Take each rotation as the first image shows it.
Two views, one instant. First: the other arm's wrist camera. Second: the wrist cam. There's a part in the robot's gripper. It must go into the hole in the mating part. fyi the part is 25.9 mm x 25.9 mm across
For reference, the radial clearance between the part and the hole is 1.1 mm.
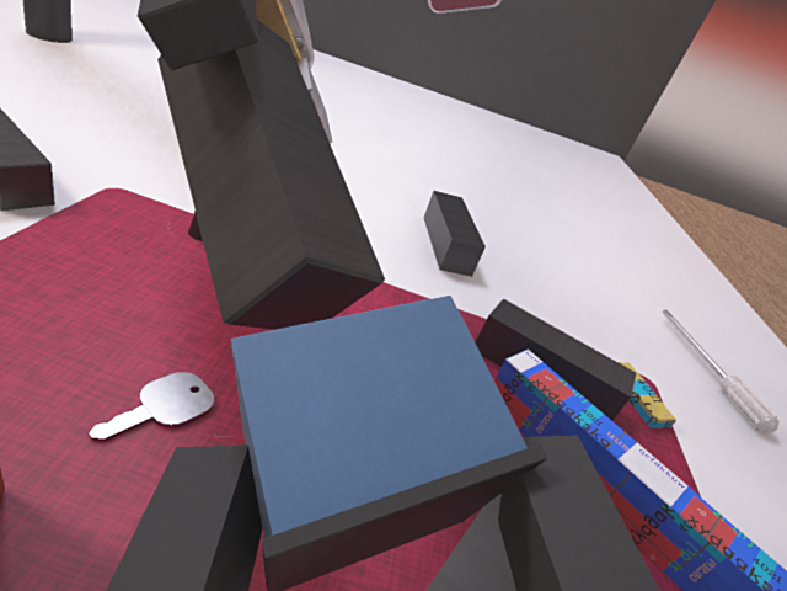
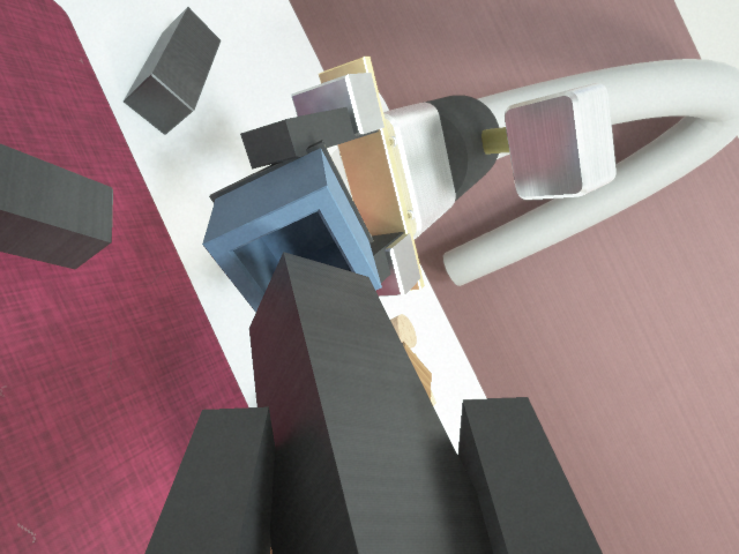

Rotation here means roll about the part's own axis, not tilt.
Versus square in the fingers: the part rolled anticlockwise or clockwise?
anticlockwise
